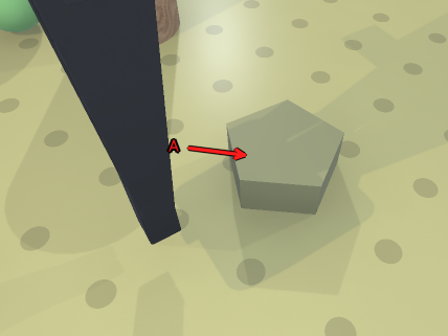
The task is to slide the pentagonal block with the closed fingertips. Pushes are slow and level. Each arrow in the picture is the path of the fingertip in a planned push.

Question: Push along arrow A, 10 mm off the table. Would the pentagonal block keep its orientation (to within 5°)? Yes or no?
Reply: Yes

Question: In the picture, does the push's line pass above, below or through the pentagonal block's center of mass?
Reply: Through it

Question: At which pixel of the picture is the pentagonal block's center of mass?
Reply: [282, 157]
